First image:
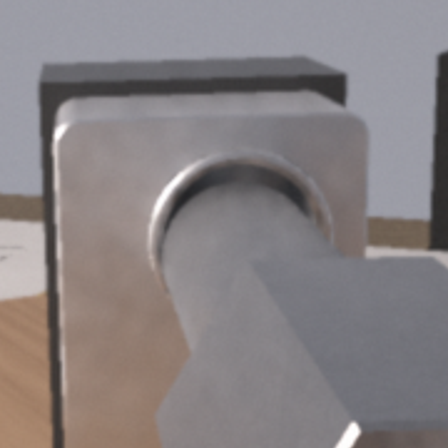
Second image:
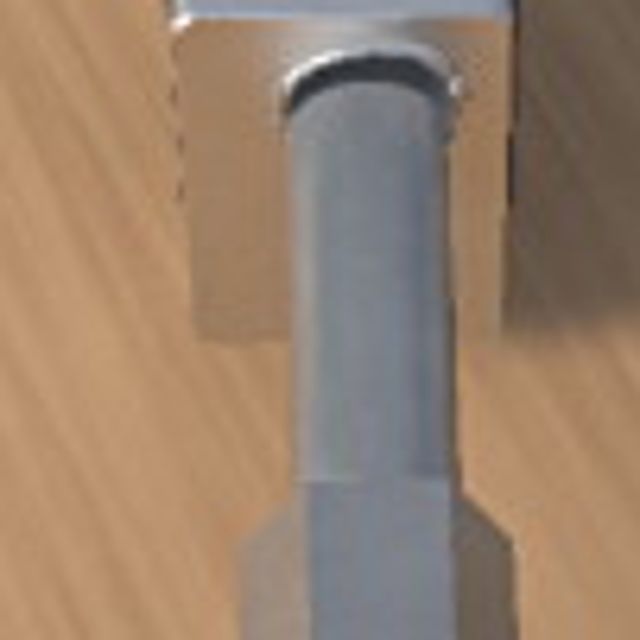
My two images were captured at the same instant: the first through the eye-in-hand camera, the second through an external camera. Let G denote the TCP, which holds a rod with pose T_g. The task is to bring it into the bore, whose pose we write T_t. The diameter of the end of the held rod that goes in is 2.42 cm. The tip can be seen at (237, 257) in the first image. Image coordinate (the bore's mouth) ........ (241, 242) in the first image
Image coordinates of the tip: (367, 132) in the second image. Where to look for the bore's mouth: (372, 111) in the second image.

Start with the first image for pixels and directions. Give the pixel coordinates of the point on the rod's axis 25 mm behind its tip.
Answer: (262, 296)
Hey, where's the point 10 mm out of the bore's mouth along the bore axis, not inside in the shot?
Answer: (249, 256)
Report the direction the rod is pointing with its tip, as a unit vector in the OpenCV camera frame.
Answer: [-0.04, -0.27, 0.96]
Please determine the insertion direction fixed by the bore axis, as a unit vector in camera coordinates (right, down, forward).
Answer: [-0.02, -0.27, 0.96]
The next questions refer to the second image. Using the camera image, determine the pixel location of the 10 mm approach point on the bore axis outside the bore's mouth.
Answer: (373, 164)
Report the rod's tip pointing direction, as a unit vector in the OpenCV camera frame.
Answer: [-0.08, -0.74, 0.67]
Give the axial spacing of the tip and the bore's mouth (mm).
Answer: 2.5
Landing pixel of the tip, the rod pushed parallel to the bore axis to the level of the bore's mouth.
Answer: (367, 119)
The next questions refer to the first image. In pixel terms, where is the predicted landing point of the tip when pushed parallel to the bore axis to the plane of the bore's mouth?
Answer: (235, 253)
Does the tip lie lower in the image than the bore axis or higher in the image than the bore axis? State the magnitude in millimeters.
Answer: 1.8 mm lower
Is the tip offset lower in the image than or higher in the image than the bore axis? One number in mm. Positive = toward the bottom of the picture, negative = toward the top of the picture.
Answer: +1.8
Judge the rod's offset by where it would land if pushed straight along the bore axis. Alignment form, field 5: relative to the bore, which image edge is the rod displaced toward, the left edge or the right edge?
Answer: Left edge
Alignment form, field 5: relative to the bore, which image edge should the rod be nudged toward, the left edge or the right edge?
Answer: Right edge
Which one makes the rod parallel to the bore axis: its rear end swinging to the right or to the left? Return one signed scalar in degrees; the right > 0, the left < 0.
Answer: -1
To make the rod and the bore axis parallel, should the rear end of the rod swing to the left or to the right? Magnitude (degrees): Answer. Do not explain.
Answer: 1 deg left
